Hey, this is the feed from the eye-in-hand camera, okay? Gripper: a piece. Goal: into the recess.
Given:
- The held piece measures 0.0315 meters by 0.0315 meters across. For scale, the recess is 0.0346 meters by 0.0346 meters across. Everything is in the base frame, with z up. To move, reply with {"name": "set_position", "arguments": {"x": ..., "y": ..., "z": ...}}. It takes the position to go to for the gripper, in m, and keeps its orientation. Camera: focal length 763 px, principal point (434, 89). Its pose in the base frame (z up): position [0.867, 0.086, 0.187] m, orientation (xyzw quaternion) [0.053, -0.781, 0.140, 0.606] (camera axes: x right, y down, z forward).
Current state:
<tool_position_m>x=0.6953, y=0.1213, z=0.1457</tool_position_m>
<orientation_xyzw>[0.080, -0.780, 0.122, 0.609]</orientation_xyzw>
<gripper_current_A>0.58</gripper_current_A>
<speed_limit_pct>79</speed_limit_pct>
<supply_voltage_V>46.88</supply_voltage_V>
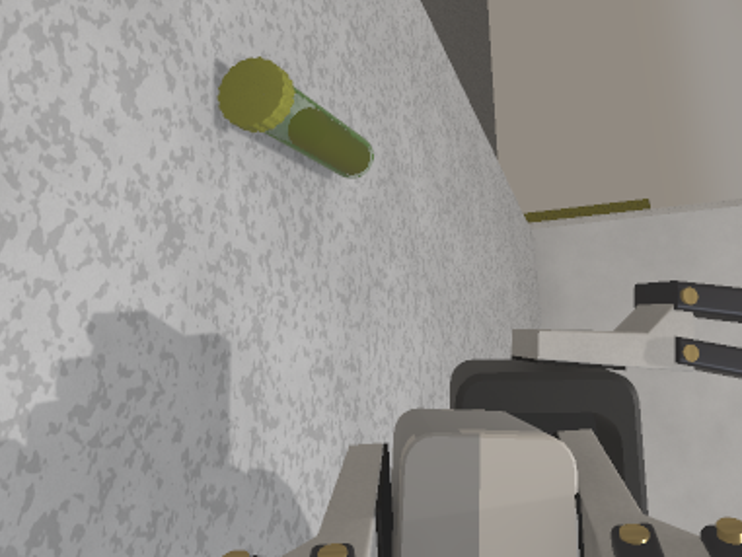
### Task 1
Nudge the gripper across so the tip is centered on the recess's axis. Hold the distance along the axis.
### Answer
{"name": "set_position", "arguments": {"x": 0.6891, "y": 0.1258, "z": 0.1684}}
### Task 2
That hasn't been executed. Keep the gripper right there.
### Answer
{"name": "set_position", "arguments": {"x": 0.6953, "y": 0.1213, "z": 0.1457}}
